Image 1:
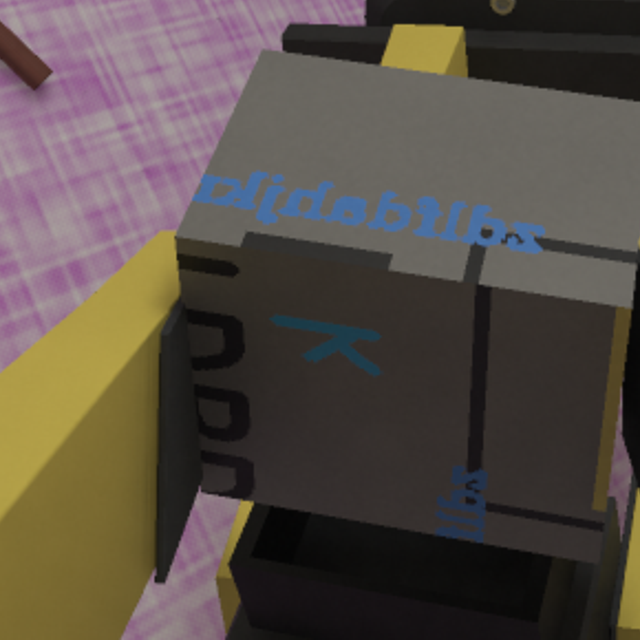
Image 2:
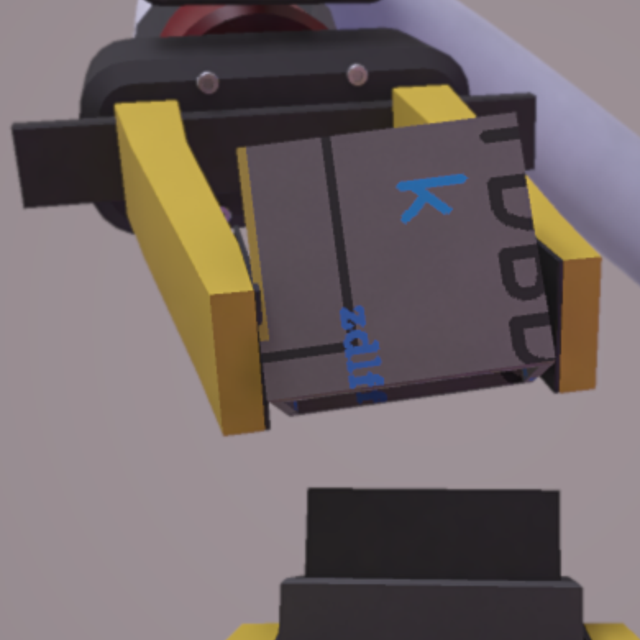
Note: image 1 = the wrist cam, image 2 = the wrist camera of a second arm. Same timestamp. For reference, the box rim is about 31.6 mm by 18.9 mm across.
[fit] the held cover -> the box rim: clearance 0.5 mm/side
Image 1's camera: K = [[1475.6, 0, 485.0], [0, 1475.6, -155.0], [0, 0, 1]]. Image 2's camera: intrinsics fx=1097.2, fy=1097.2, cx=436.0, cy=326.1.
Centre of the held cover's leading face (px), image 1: (423, 419)
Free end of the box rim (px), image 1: (407, 504)
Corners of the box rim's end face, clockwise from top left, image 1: (296, 402), (579, 446), (537, 622), (227, 564)
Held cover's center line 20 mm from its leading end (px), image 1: (426, 273)
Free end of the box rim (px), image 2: (437, 491)
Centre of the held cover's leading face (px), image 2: (412, 392)
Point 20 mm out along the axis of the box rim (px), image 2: (439, 343)
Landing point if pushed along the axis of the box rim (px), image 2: (410, 491)
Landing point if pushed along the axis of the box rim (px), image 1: (442, 502)
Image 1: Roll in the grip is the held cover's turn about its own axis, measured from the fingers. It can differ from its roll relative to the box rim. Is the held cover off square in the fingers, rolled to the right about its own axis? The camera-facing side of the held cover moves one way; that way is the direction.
No
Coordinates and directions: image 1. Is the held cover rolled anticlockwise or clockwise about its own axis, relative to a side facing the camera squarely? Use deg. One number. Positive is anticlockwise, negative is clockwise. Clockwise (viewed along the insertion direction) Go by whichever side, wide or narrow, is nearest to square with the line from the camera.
-11
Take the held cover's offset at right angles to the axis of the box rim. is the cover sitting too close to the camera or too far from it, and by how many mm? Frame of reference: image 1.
too close to the camera, 1.0 mm
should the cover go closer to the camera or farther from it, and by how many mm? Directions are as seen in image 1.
farther from the camera, 1.0 mm
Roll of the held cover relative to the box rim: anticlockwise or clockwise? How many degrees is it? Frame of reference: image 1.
5° anticlockwise
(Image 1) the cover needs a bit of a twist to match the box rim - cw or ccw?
cw
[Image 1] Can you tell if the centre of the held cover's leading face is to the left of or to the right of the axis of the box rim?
Right
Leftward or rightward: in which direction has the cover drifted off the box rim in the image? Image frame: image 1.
Rightward
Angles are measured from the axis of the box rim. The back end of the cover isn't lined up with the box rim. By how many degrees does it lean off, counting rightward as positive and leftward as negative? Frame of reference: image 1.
+9°
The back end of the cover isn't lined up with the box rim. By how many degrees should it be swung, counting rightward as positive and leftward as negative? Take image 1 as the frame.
-9°
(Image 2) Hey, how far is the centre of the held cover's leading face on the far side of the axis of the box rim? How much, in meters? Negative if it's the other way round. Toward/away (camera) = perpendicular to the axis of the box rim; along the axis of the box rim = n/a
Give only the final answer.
-0.0005
